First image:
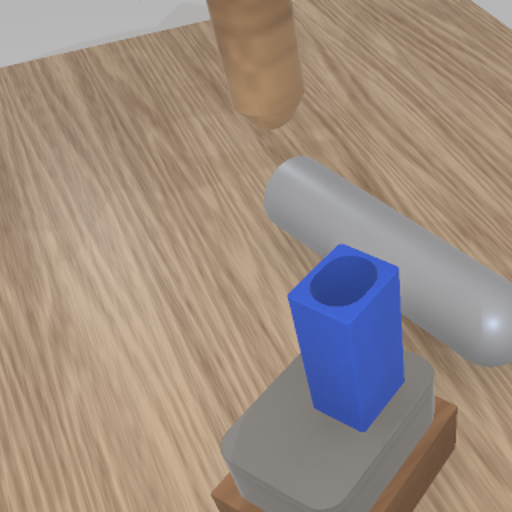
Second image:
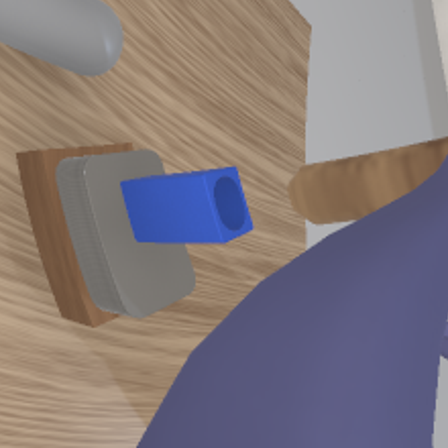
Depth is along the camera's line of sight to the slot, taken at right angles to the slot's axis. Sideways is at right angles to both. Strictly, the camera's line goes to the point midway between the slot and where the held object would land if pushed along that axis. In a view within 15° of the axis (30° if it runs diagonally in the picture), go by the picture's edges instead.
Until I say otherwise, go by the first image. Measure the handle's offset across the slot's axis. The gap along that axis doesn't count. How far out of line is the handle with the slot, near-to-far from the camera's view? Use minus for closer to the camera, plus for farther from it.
+10 mm
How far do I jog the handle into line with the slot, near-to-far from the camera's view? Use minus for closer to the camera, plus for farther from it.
-10 mm
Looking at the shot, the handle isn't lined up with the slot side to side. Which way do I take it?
Right
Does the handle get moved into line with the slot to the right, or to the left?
right
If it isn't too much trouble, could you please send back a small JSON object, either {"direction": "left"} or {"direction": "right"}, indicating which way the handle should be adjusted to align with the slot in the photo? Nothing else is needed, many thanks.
{"direction": "right"}
